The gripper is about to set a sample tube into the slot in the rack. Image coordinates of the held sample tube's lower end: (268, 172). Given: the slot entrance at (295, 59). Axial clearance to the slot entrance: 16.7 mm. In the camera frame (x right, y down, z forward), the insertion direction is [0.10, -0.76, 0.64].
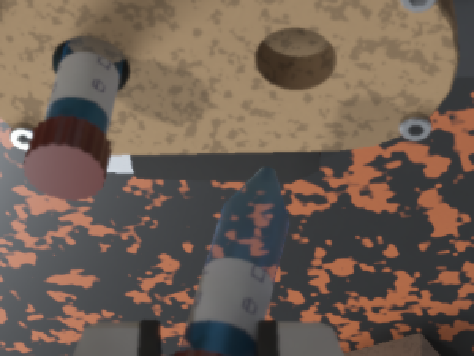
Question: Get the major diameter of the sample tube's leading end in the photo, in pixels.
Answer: 16

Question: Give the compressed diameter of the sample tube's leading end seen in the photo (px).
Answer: 11

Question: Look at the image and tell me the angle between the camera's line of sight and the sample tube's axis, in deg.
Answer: 50

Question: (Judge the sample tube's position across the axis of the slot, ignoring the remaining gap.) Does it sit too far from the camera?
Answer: Yes.

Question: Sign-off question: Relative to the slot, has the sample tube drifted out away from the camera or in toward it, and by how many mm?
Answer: Out away from the camera, 4.3 mm

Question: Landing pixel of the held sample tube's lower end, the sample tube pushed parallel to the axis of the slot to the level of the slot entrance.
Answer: (275, 82)

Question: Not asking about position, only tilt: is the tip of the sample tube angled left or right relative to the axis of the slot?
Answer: right

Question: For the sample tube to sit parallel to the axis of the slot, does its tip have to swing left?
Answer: yes

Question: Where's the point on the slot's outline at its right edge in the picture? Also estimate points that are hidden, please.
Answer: (336, 62)

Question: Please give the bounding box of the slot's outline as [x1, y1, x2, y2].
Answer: [254, 27, 336, 90]

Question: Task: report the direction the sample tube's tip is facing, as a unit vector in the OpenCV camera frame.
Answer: [0.24, -0.76, 0.60]
